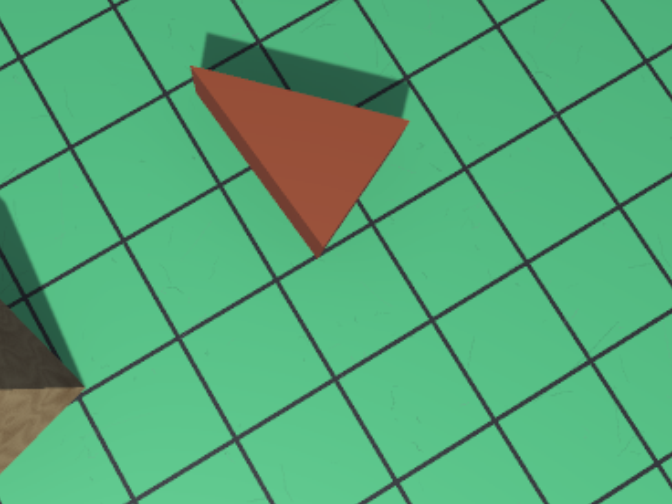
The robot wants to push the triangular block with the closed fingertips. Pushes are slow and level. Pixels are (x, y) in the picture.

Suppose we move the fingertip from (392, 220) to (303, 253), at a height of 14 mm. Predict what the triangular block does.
It slides, and turns clockwise by about 25° (seen from above).
